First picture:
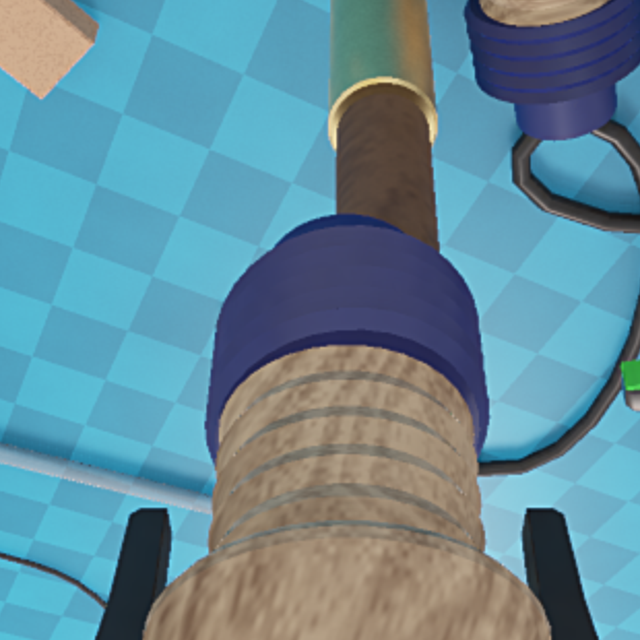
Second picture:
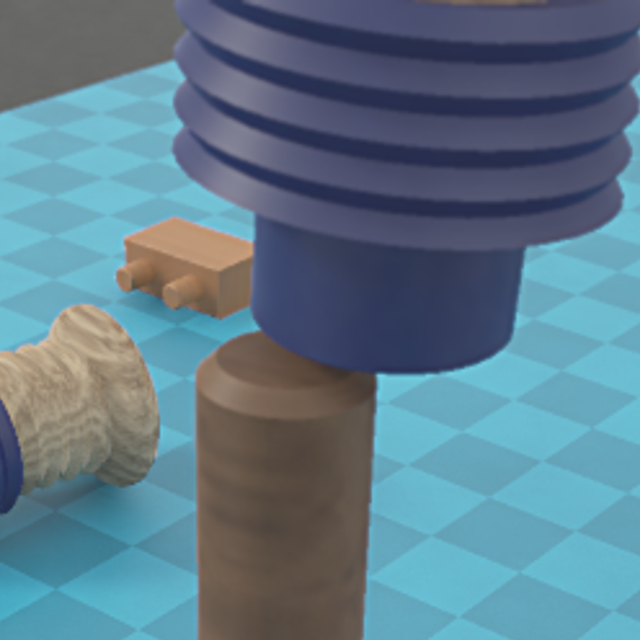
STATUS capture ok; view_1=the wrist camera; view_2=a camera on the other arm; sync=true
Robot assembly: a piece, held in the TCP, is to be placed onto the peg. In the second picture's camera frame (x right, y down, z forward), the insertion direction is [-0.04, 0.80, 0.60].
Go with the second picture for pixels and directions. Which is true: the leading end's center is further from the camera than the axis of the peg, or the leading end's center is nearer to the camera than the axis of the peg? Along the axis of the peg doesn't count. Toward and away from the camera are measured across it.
further
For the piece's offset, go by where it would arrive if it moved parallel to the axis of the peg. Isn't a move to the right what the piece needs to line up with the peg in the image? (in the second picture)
No
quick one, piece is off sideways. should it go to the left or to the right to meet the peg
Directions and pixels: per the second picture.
to the left
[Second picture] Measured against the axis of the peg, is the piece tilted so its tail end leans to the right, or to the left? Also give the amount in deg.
right, 2.1°
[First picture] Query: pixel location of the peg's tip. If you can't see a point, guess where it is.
[389, 313]
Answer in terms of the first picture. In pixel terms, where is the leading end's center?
[346, 283]
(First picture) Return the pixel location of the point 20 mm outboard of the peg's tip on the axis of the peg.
[392, 410]
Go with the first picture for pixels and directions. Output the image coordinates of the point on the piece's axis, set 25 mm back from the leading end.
[346, 404]
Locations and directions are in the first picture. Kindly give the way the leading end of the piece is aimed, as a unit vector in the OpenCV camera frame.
[0.00, -0.75, 0.66]
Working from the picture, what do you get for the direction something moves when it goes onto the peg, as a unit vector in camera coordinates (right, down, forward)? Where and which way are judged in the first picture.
[0.00, -0.78, 0.63]
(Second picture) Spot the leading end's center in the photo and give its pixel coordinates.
[382, 317]
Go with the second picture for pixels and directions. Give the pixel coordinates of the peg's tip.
[287, 357]
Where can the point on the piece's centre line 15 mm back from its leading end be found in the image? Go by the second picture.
[397, 154]
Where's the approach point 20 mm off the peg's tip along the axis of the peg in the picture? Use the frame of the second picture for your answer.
[292, 133]
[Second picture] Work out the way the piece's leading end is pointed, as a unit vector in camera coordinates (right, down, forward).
[-0.07, 0.79, 0.61]
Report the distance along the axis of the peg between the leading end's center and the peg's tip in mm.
2 mm
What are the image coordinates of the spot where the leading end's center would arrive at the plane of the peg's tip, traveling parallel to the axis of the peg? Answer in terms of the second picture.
[381, 338]
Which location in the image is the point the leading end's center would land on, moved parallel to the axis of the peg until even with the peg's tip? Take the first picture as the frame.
[346, 274]
